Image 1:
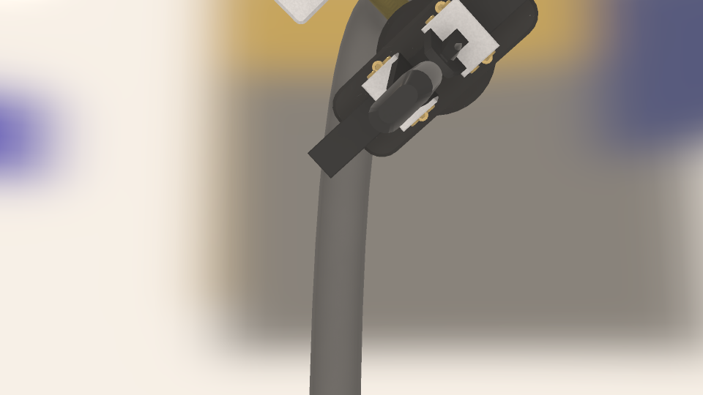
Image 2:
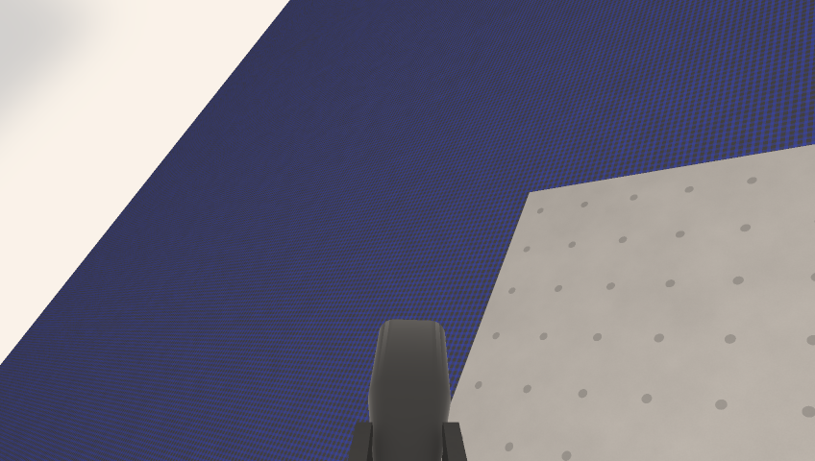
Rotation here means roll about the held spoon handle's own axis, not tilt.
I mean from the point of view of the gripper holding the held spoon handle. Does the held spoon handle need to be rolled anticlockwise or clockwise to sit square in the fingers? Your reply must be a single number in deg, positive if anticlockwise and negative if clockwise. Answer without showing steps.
1.6
